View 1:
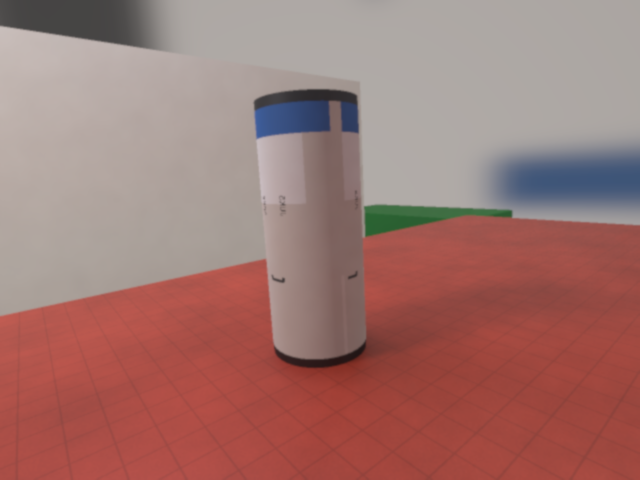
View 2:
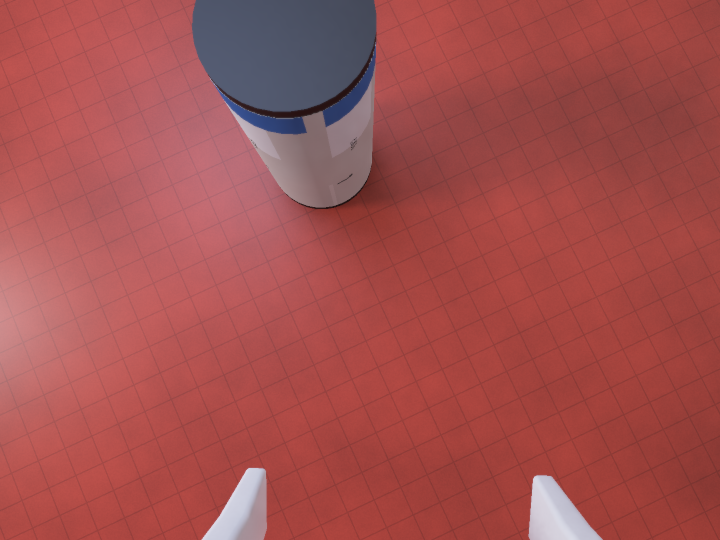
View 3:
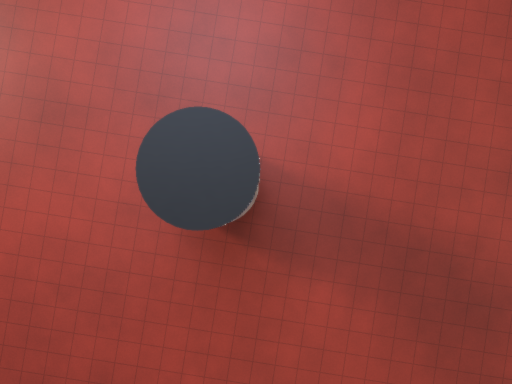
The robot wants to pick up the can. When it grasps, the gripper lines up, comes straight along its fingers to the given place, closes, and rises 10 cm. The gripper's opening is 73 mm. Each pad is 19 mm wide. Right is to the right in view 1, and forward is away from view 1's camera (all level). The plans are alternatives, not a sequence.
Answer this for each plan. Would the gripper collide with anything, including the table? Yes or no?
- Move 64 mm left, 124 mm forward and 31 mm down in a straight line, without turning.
No
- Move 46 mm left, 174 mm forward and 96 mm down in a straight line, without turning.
Yes
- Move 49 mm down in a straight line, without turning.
No
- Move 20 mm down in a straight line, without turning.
No
